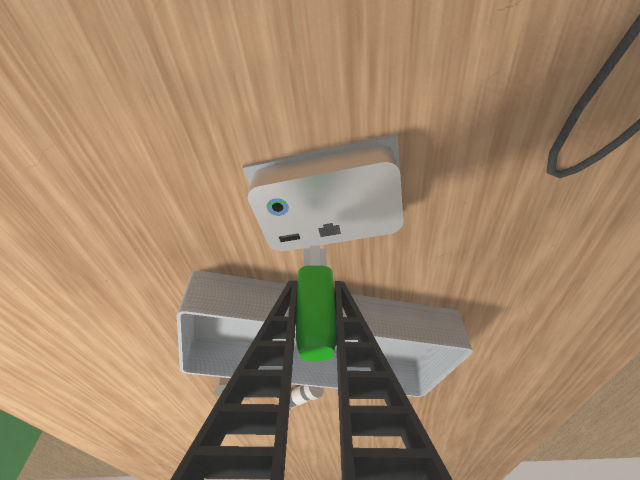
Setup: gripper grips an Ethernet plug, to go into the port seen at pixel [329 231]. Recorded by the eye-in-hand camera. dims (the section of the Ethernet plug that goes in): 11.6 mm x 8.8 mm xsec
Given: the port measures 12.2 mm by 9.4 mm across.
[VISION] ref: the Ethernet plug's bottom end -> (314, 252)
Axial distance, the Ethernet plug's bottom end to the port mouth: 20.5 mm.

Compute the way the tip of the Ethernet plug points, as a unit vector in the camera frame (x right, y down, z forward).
[-0.02, -0.70, 0.72]
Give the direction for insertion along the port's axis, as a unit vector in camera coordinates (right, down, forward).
[-0.01, -0.69, 0.73]
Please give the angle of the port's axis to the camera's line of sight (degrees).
42.0°
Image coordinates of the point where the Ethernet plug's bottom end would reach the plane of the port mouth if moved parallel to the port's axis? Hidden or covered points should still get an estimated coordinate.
(315, 226)
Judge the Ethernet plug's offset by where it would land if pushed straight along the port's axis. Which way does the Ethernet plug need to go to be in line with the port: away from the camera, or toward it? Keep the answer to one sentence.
It needs to go away from the camera.
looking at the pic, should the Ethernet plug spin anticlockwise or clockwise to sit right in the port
anticlockwise
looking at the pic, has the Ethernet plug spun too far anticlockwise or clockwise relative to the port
clockwise
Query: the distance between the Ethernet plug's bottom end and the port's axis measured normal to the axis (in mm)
9.1 mm
